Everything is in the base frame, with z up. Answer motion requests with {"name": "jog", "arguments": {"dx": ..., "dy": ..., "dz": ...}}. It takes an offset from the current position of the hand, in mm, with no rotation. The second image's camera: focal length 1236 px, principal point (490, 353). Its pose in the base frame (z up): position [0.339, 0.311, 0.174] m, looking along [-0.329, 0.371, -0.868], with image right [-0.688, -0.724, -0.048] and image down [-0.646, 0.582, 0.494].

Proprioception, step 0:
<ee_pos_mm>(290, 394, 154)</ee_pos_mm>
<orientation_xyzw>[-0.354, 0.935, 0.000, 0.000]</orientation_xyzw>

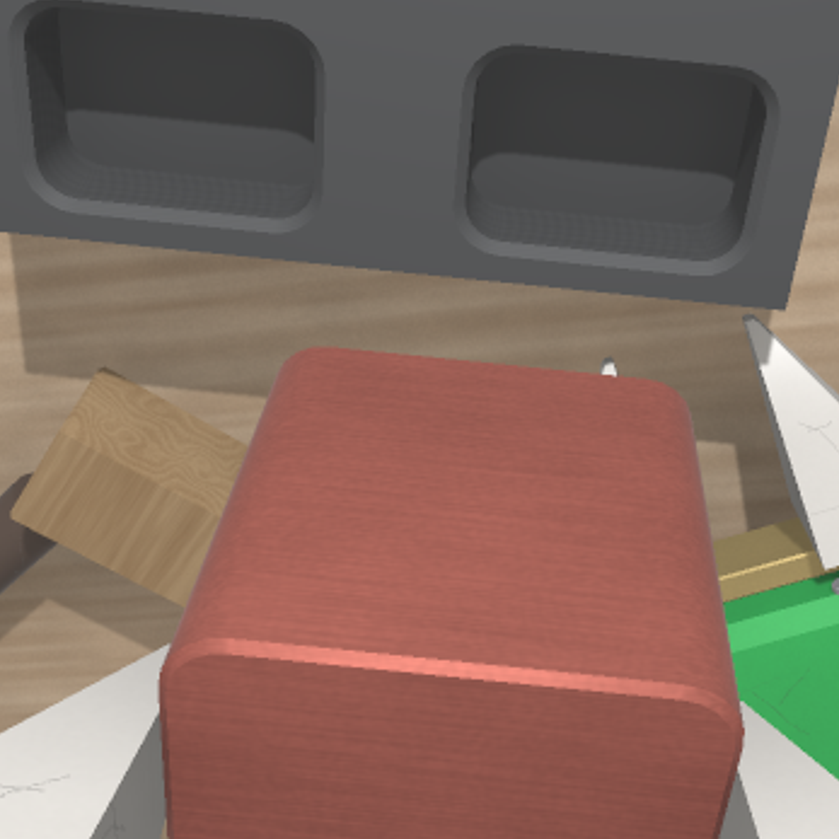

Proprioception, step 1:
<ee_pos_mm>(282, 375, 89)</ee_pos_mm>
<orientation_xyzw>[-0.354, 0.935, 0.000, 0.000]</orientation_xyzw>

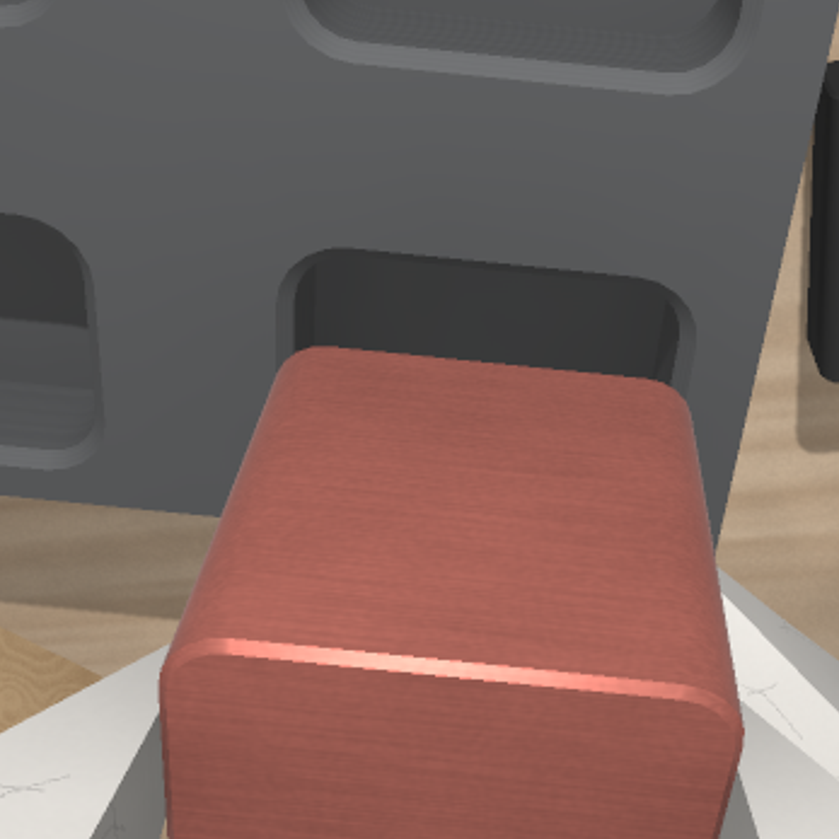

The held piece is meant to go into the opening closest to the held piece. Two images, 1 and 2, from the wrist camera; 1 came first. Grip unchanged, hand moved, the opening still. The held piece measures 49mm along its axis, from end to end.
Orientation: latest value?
[-0.354, 0.935, 0.000, 0.000]

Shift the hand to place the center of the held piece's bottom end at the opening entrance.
{"name": "jog", "arguments": {"dx": 1, "dy": 0, "dz": -19}}
